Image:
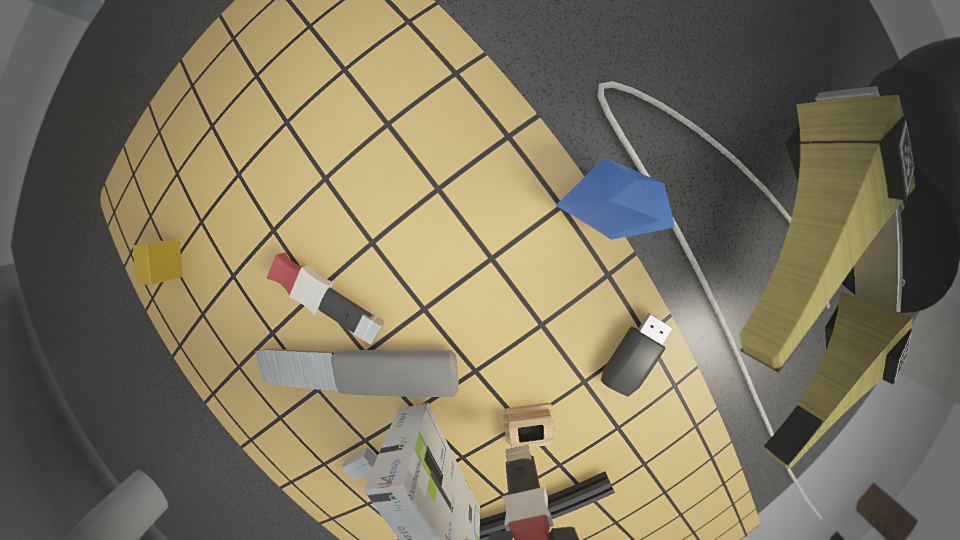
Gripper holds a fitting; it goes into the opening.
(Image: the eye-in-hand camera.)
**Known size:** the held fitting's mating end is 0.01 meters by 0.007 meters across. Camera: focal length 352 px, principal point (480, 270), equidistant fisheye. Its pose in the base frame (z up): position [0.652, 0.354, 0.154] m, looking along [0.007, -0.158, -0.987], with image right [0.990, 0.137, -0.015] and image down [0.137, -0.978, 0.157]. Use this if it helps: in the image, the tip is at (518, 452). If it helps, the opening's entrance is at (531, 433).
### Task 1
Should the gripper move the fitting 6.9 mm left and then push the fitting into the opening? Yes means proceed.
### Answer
No. That move goes the wrong way. Roll the fitting 7.9° clockwise, as seen from its rear end. Move the fitting 6.9 mm right. Then slide it straight in.

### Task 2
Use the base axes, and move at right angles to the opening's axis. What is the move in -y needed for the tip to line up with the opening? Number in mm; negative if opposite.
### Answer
-2.6

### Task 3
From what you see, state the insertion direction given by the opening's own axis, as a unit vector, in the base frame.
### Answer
[0.00, 0.00, -1.00]

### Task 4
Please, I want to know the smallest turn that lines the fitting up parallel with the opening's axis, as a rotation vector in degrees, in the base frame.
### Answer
[1, 0, 0]

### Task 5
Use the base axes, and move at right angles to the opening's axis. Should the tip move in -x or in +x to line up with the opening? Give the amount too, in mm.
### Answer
+x, 6.4 mm
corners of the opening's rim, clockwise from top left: (518, 428), (543, 424), (543, 439), (519, 442)
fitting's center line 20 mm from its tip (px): (523, 482)
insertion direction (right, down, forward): [0.01, -0.16, 0.99]
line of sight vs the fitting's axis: 38.4°
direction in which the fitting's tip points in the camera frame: [0.01, -0.14, 0.99]
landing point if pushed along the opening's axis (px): (516, 437)
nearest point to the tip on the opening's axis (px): (534, 448)
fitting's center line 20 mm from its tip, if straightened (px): (522, 483)
